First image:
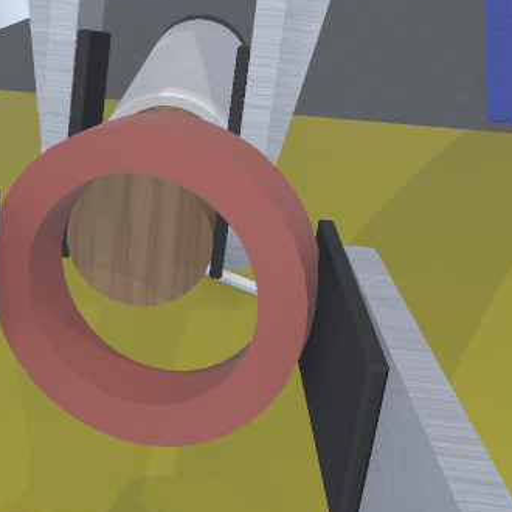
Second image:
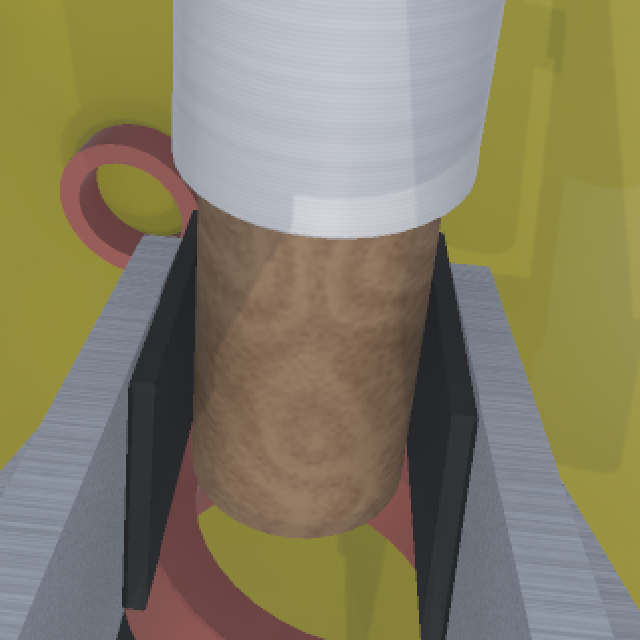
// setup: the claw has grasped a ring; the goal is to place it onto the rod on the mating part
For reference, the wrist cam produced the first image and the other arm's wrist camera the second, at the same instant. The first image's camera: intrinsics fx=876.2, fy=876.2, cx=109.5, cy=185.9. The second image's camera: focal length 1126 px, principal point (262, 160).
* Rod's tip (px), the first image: (138, 240)
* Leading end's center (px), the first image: (163, 266)
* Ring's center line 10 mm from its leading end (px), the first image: (142, 286)
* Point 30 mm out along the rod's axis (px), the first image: (108, 327)
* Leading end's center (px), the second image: (334, 525)
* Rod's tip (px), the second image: (297, 454)
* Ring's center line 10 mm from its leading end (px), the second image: (311, 581)
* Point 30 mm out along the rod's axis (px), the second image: (282, 618)
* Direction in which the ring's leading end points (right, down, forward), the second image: [0.27, -0.86, -0.43]
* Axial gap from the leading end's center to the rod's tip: 10 mm
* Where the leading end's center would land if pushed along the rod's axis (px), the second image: (341, 465)
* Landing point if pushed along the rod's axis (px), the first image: (170, 239)
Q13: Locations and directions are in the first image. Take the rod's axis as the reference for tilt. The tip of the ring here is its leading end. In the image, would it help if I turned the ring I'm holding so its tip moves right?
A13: No
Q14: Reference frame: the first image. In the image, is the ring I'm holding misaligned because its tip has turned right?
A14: Yes
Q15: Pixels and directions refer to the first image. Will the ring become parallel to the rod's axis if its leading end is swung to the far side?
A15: No
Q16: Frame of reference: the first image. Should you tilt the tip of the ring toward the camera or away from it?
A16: toward
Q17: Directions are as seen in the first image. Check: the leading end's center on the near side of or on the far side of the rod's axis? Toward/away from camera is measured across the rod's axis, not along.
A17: Near side
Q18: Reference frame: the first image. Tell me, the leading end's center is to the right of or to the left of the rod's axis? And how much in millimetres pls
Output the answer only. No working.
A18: Right, 5 mm
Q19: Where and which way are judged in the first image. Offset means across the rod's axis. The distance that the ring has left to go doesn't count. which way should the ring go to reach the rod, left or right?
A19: left
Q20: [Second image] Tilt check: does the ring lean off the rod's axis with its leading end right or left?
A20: Right
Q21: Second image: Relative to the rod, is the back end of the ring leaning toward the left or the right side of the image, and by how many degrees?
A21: Toward the left side, 12 degrees
